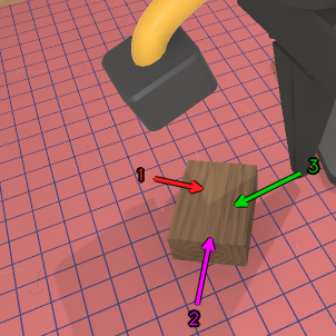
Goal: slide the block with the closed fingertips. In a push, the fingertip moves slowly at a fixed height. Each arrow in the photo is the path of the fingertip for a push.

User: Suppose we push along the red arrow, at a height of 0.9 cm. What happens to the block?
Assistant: It slides, and turns clockwise by about 15° (seen from above).
